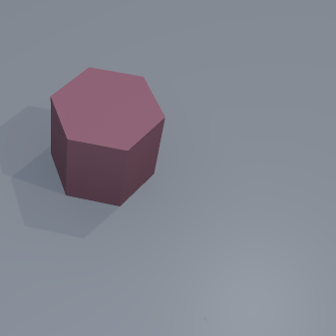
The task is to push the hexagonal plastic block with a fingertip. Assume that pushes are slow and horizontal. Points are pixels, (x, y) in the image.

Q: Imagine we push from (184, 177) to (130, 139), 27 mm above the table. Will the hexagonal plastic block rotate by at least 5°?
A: No.
